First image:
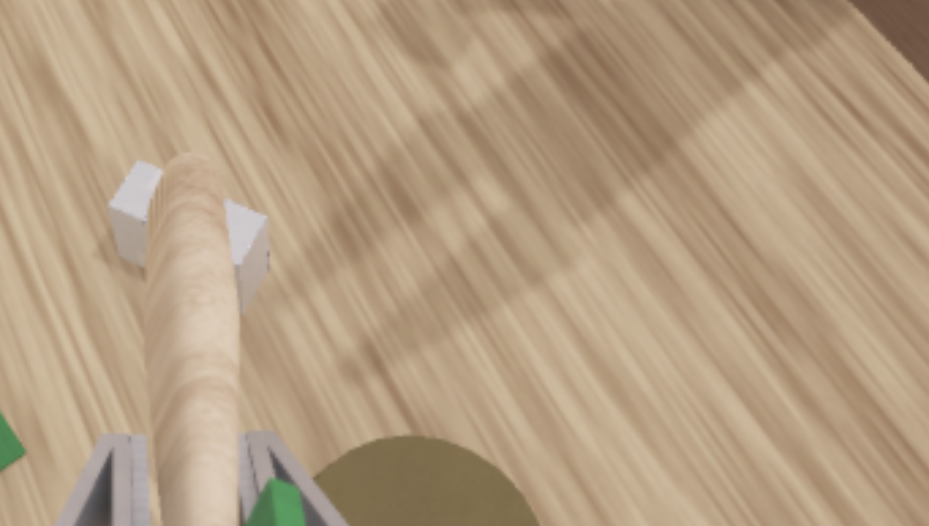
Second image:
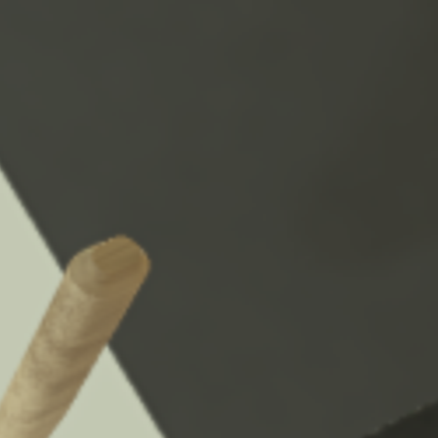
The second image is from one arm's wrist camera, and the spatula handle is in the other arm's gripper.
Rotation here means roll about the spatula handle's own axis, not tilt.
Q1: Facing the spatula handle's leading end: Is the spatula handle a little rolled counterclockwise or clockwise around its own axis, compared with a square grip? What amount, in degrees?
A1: 24.3 degrees counterclockwise
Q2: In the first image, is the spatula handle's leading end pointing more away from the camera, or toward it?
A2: away
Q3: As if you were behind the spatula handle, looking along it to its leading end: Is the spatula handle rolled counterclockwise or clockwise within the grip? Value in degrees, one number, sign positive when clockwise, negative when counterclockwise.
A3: 24.3
